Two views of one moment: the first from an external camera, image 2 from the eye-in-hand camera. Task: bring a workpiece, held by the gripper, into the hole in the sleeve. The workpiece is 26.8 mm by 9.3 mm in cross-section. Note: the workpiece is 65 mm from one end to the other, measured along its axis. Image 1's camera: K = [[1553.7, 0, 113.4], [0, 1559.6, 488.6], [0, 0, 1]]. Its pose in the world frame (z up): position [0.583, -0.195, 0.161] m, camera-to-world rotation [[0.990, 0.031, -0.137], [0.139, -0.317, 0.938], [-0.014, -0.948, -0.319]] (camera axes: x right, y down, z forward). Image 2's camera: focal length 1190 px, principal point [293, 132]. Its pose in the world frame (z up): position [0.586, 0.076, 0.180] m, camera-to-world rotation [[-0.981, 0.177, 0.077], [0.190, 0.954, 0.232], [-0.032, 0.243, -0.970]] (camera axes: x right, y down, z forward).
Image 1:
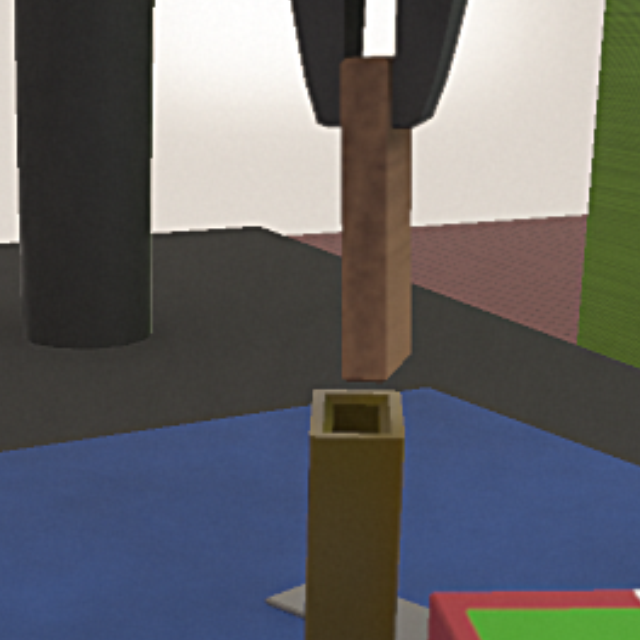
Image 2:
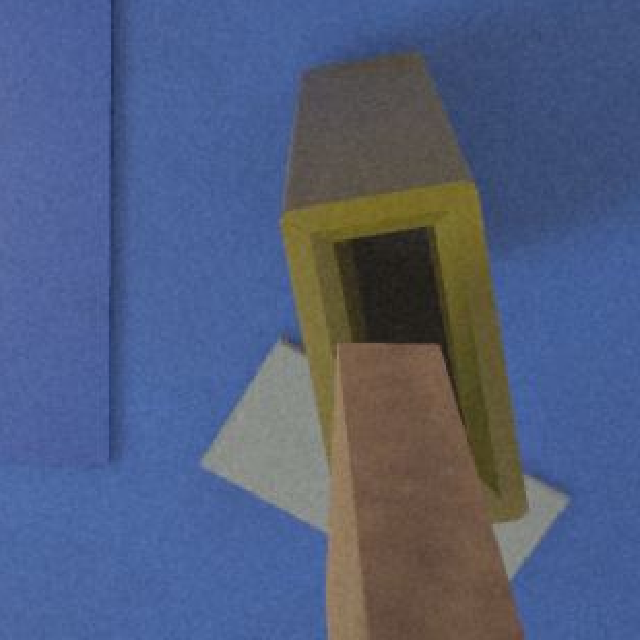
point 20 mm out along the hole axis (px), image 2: [422, 475]

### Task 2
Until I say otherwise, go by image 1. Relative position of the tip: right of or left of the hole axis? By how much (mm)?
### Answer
right, 4.0 mm

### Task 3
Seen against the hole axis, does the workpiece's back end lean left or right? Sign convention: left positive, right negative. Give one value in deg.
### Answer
+2

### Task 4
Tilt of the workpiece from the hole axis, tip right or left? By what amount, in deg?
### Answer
right, 2°
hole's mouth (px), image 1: [356, 412]
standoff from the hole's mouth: 8.0 mm
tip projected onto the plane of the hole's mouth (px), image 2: [376, 428]
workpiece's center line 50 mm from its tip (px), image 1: [377, 129]
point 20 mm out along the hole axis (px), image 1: [360, 319]
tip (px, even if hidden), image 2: [379, 469]

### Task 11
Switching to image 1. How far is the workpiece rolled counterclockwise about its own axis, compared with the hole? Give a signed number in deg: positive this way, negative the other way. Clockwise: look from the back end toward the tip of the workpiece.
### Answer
-12
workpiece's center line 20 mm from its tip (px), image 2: [401, 609]
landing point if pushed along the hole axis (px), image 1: [375, 405]

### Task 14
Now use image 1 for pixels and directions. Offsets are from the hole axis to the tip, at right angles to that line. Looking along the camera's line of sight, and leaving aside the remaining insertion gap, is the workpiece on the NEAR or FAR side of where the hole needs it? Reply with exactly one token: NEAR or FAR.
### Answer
FAR

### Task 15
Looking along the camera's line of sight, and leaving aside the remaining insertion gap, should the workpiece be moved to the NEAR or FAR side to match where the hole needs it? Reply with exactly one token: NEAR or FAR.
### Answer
NEAR
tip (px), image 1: [377, 369]

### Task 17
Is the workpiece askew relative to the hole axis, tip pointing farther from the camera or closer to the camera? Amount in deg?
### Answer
closer, 2°
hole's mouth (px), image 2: [407, 370]

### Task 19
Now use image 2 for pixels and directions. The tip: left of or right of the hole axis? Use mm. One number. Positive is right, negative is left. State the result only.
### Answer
-3.7
